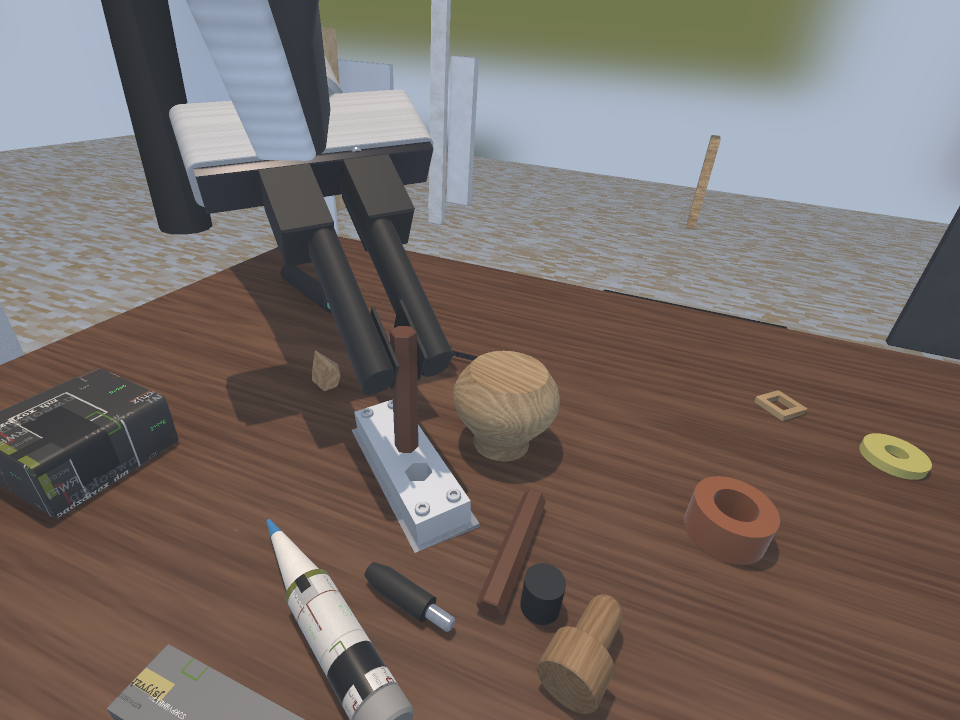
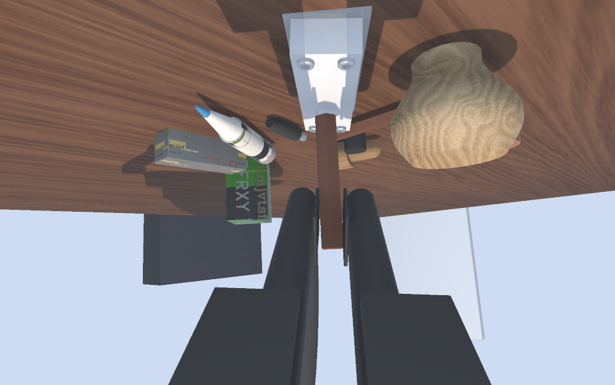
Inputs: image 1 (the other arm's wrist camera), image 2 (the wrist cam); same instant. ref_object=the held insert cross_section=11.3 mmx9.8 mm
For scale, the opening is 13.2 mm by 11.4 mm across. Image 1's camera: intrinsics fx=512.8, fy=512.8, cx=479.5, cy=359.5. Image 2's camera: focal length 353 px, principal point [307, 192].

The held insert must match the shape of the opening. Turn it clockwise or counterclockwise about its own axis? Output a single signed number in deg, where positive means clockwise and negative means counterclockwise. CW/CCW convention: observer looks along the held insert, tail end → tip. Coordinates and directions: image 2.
0

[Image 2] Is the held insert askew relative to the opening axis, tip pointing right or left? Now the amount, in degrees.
4 degrees left

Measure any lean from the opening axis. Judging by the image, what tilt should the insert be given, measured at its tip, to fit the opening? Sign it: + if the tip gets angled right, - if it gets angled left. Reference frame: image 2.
4°

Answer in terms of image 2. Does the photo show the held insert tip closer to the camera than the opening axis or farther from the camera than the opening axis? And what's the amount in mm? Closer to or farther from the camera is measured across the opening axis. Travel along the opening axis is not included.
12.1 mm closer

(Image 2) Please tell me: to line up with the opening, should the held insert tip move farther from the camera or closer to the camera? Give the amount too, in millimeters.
12.1 mm farther

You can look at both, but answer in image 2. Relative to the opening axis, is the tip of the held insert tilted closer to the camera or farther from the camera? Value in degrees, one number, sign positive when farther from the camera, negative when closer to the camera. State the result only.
1

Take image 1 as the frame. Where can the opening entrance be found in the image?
[418, 471]

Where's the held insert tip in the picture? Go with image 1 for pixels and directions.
[406, 446]

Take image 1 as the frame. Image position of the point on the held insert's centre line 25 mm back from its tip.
[405, 404]

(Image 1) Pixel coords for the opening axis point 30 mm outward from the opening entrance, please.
[413, 423]

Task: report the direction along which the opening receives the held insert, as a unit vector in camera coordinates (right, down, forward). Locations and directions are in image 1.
[0.01, 0.83, 0.56]

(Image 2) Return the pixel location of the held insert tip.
[325, 117]

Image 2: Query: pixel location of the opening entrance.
[326, 113]

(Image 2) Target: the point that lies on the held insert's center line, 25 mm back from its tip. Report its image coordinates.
[328, 167]

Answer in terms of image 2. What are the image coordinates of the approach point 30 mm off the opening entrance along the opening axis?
[325, 170]

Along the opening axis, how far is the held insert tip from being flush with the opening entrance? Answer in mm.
6.3 mm

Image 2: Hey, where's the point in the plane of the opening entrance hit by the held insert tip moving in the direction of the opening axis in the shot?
[325, 104]

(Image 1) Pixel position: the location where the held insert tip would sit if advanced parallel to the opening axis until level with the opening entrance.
[407, 456]
